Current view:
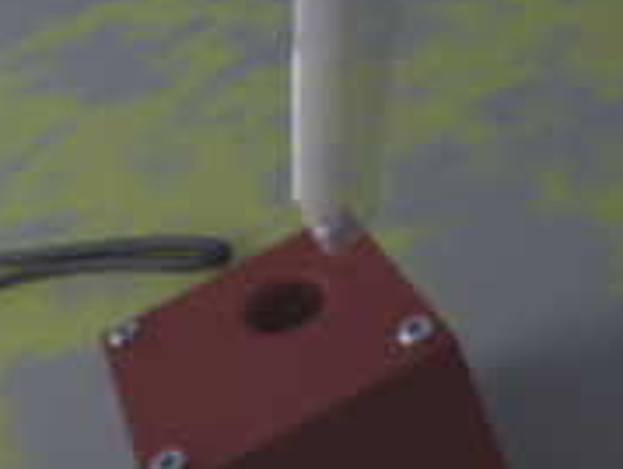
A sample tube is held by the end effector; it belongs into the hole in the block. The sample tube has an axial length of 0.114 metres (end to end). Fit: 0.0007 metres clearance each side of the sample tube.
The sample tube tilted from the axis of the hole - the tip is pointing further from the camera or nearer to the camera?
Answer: Further
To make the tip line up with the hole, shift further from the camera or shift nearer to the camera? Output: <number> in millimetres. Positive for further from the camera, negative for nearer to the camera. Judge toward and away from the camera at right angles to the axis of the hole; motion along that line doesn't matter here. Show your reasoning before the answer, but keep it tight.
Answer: Tip at (336, 249), hole at (285, 301)
Gap along the axis ≈ 20.8 mm
Pushed straight in, it lands at (373, 335)
Its miss has a component of 68.2 px nearer to the camera
Scale that way ≈ 3.07 px/mm
Offset = 68.2 / 3.07 = 22.2 mm
So: 22.2
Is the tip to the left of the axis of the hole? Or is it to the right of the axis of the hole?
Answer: Right
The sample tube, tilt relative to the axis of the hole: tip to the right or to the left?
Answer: Left
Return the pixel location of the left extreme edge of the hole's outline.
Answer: (247, 318)
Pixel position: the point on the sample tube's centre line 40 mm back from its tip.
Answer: (345, 65)
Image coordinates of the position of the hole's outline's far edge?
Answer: (276, 280)
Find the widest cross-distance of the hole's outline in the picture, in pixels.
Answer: 82 px
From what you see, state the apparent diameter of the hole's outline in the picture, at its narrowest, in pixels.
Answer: 47 px
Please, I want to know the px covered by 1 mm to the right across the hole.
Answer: 4.9
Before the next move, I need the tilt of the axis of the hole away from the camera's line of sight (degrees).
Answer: 56°
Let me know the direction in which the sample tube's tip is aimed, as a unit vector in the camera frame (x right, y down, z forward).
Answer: [-0.01, 0.74, 0.67]
